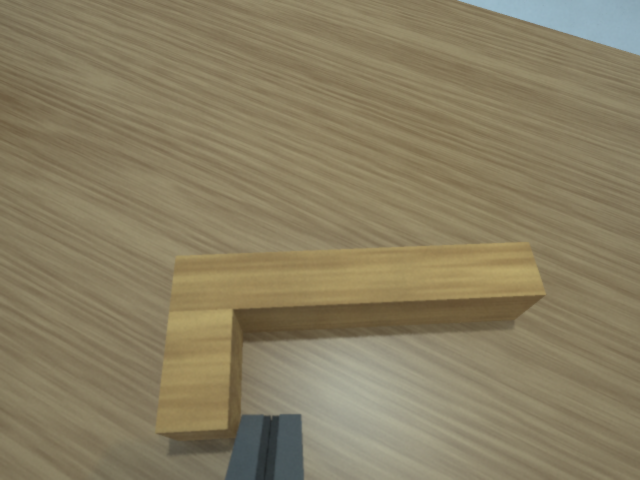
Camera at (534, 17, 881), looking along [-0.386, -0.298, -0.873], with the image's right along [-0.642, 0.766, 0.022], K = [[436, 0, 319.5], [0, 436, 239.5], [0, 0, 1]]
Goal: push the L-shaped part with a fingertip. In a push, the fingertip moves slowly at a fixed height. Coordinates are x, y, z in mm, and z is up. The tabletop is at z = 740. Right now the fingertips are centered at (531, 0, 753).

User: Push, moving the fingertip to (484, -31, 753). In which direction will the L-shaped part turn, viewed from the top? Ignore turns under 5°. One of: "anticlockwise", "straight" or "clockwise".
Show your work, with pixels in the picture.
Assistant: The push goes from (272, 427) to (298, 243).
In the picture, it goes mostly up.
The center of mass is at (324, 307).
The push's line passes left of the center of mass.
Pushing up, left of the center of mass, turns it clockwise.
Answer: clockwise

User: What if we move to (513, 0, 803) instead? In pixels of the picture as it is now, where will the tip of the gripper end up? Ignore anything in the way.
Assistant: (318, 318)
